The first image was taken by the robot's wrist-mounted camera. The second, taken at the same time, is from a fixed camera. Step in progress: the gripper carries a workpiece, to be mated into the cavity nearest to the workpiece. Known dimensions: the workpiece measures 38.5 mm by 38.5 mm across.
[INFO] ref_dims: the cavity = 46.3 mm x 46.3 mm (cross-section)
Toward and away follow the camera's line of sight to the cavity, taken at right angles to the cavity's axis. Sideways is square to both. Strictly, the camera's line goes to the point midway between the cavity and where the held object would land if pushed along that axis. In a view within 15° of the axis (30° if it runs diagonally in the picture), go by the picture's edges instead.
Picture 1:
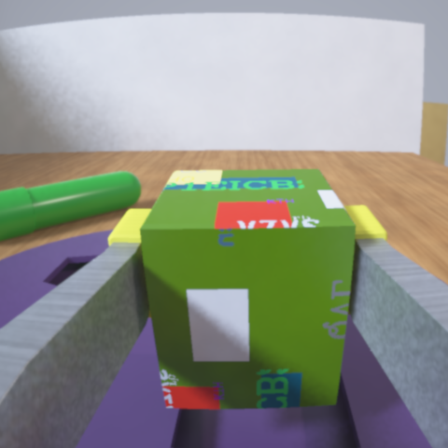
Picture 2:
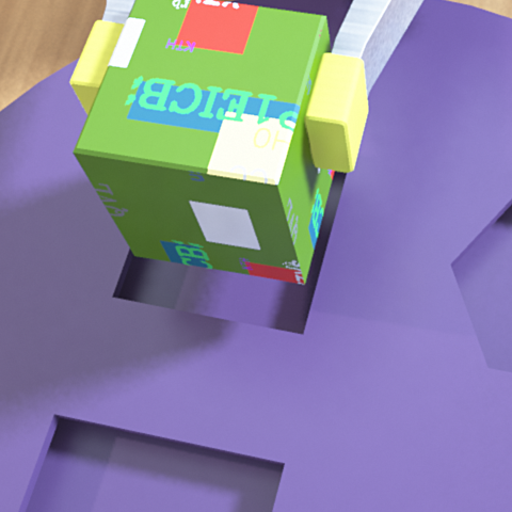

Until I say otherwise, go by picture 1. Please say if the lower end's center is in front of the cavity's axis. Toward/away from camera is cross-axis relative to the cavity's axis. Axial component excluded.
Yes
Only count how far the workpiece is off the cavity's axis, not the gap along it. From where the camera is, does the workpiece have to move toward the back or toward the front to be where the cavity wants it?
back
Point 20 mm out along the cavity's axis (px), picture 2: [216, 189]
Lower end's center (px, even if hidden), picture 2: [242, 195]
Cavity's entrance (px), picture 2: [235, 224]
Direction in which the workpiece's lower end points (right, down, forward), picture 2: [0.01, 0.49, 0.87]
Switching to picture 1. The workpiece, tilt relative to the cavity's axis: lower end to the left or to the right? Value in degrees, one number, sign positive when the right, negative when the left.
1
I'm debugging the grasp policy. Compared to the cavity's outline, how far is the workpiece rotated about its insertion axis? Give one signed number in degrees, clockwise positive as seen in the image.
-2°
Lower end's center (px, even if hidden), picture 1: [250, 358]
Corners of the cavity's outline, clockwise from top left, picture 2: [173, 126], [351, 156], [303, 334], [112, 297]
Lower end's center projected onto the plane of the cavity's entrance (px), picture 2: [254, 219]
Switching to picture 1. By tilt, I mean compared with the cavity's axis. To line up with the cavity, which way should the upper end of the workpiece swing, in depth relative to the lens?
Away from the lens
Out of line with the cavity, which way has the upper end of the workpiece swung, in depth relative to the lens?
Toward the lens
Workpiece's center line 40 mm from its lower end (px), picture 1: [247, 216]
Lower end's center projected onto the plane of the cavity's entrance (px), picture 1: [249, 397]
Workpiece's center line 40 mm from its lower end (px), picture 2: [209, 96]
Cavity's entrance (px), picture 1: [264, 392]
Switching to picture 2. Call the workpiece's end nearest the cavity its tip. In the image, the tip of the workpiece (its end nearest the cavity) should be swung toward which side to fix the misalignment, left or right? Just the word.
right
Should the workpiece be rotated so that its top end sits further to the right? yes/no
no
